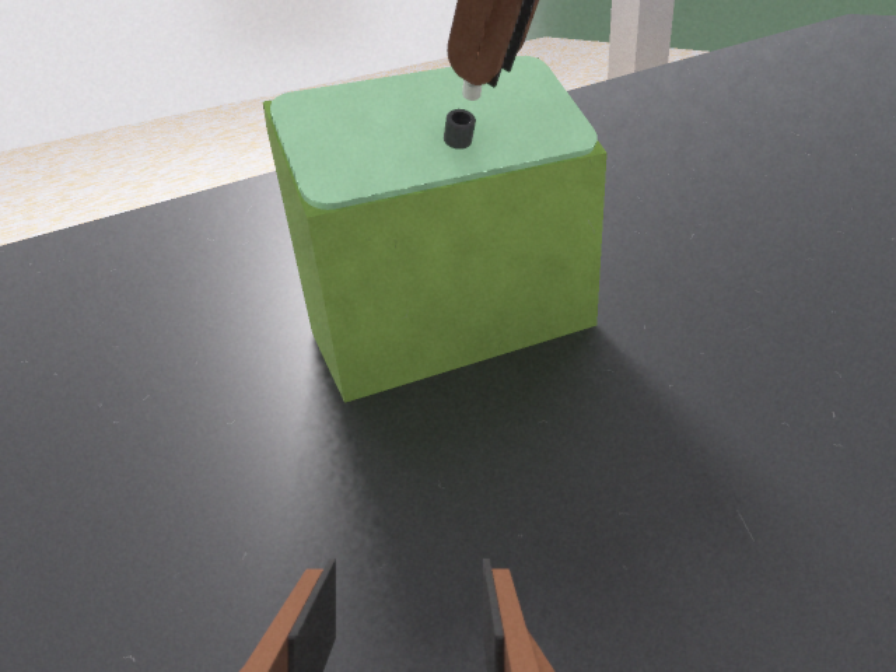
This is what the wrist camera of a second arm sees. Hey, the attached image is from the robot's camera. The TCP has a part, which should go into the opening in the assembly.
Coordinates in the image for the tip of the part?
(471, 94)
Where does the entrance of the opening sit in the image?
(461, 117)
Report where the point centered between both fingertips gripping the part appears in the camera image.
(479, 66)
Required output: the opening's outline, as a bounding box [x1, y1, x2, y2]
[451, 111, 470, 124]
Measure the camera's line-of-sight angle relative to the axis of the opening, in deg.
51 degrees
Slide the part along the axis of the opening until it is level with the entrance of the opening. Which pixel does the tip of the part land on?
(466, 121)
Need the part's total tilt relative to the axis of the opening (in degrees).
3 degrees
